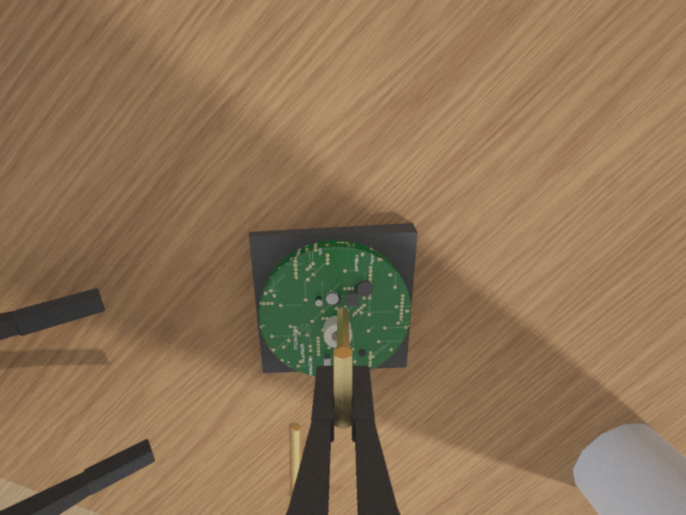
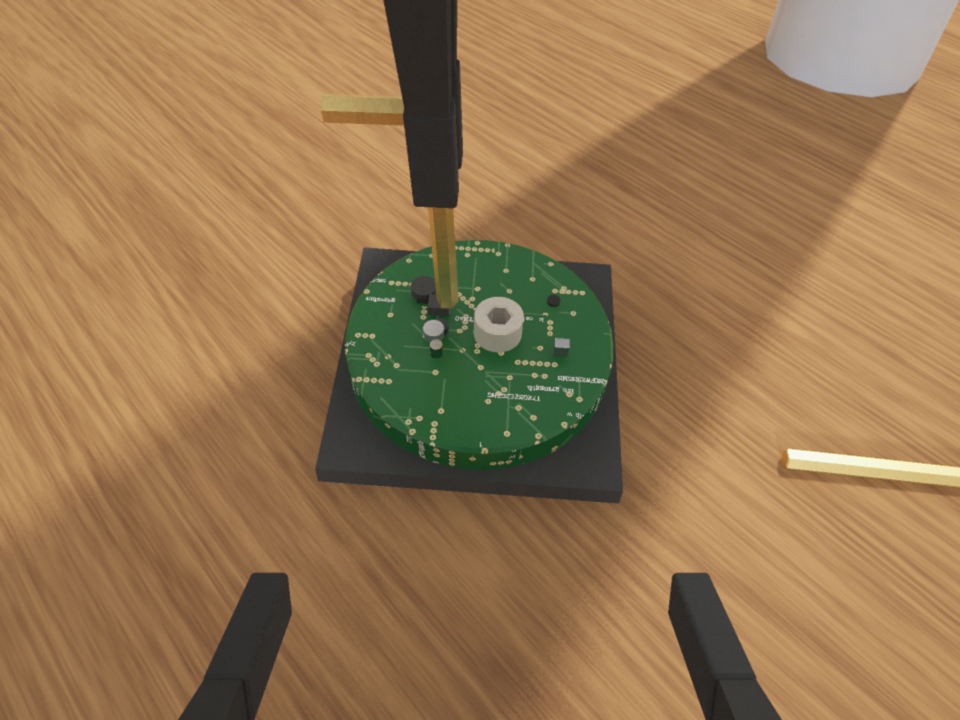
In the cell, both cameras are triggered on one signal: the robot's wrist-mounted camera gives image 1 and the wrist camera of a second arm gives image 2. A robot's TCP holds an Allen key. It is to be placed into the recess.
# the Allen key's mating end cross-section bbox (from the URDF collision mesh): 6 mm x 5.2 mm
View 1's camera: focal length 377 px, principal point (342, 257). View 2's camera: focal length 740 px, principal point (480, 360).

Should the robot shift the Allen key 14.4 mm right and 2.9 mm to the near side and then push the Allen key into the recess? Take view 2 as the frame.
Not yet. Swing the Allen key's rear end 2 deg right and 4 deg to the far side, pivoting on its tip. Then make that move, and slide it straight in.
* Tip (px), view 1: (343, 312)
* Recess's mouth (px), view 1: (338, 336)
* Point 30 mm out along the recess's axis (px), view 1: (341, 379)
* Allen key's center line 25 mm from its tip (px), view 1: (343, 342)
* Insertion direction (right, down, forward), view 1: [-0.06, -0.39, 0.92]
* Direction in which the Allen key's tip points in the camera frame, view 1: [0.00, -0.35, 0.94]
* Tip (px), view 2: (447, 301)
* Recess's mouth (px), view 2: (499, 314)
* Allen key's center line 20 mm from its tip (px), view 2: (444, 254)
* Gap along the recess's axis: 1.5 mm
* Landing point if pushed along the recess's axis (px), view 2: (447, 304)
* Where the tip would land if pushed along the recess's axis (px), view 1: (342, 310)
